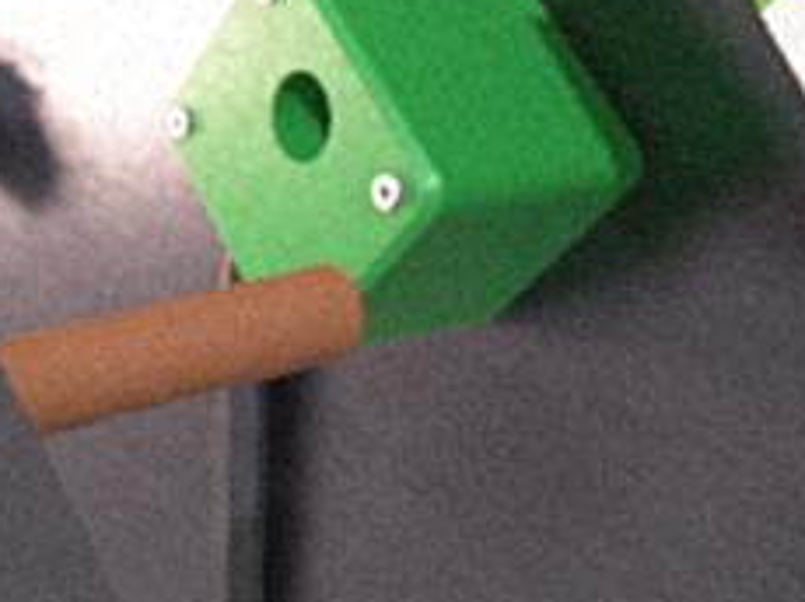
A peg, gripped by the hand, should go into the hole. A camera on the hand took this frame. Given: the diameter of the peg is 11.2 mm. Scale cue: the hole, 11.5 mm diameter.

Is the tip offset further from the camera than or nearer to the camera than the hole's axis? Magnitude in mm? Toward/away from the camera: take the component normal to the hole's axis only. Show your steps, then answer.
Tip at (345, 306), hole at (300, 116)
Gap along the axis ≈ 6.8 mm
Pushed straight in, it lands at (391, 298)
Its miss has a component of 67.5 px nearer to the camera
Scale that way ≈ 5.66 px/mm
Offset = 67.5 / 5.66 = 11.9 mm
Answer: Nearer, 11.9 mm
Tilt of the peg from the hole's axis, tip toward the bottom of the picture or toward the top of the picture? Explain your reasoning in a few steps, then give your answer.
Tip at (345, 306)
30 mm back along its center line: (112, 366)
If it were straight, that would be at (125, 347)
The difference has a component of 19.2 px toward the bottom of the picture
At about 9.24 px/mm, that's 19.2 / 9.24 = 2.1 mm
Its tail end leans asin(2.1 / 30) = 4° that way, so its tip points toward the top of the picture
Answer: Up
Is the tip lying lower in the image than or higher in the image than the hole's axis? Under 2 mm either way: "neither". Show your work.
Tip at (345, 306), hole at (300, 116)
Gap along the axis ≈ 6.8 mm
Pushed straight in, it lands at (391, 298)
Its miss has a component of 192.8 px toward the bottom of the picture
Scale that way ≈ 8.4 px/mm
Offset = 192.8 / 8.4 = 23.0 mm
Answer: Lower
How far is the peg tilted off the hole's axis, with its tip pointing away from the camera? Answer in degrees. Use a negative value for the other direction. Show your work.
If it were straight, the peg would be seen about 50° from end-on
It's seen about 58° from end-on
Its tail end leans 58 - 50 = 8° further from the camera, so its tip points nearer to the camera
Answer: -8
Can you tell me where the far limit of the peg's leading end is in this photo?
(326, 307)
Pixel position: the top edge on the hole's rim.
(294, 69)
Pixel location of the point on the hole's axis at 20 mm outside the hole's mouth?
(164, 132)
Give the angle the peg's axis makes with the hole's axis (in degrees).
8°
